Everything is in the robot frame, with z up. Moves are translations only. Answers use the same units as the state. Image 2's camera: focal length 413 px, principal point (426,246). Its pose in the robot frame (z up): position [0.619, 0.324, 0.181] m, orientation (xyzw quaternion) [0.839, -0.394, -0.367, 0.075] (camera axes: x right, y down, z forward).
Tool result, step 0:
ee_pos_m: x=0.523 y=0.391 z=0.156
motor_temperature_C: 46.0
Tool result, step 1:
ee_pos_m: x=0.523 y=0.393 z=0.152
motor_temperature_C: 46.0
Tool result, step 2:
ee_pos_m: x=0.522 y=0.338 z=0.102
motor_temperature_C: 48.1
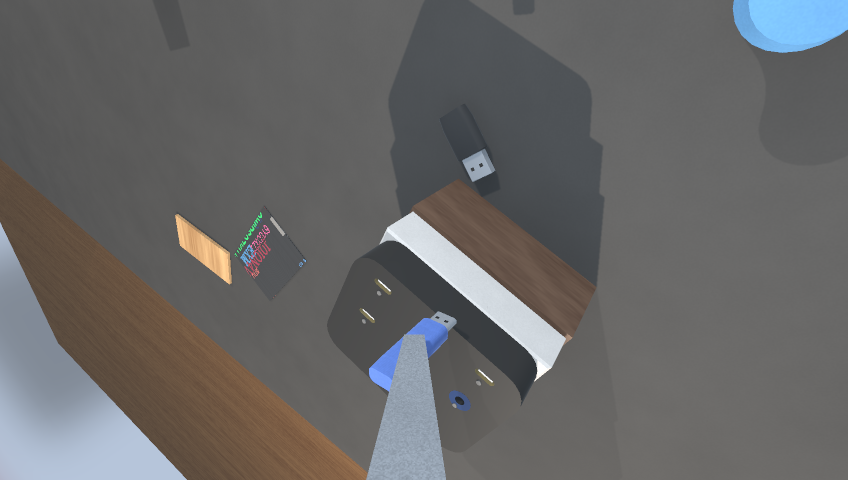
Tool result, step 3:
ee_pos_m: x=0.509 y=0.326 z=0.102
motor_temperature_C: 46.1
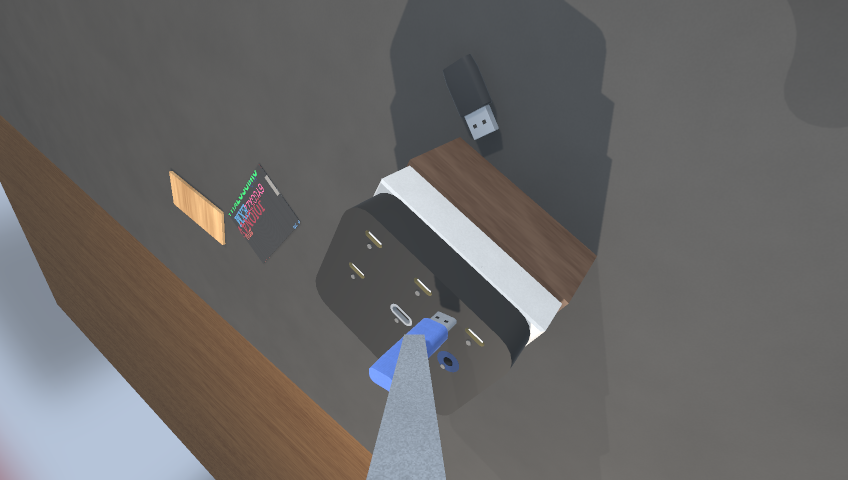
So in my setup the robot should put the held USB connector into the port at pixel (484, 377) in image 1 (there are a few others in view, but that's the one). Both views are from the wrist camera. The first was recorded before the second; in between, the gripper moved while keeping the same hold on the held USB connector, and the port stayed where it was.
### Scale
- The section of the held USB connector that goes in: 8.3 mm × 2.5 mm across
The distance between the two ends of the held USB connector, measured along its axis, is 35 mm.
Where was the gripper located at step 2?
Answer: x=0.522 y=0.338 z=0.102
